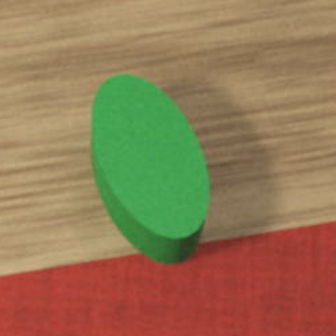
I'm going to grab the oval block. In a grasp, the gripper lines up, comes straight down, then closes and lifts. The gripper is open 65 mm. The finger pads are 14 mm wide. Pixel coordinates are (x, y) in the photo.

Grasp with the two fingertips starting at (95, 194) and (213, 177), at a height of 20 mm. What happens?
It's held firmly, and lifts cleanly.
